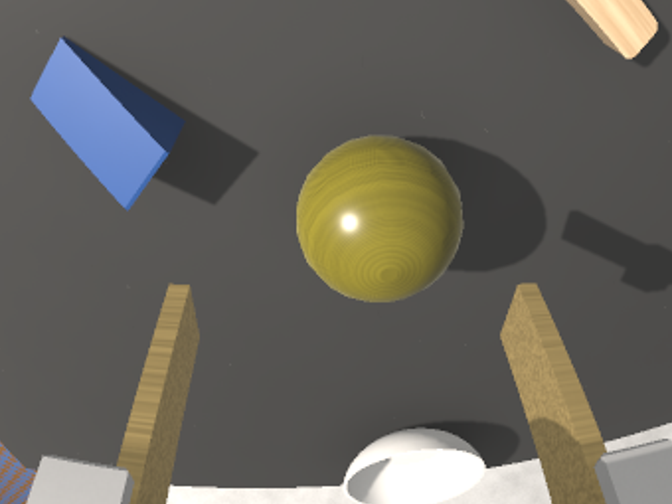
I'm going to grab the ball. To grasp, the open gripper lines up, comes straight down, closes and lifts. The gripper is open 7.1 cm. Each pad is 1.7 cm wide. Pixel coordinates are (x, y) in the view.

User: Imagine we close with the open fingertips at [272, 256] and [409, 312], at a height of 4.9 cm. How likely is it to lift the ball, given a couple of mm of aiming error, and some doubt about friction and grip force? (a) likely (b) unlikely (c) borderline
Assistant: b
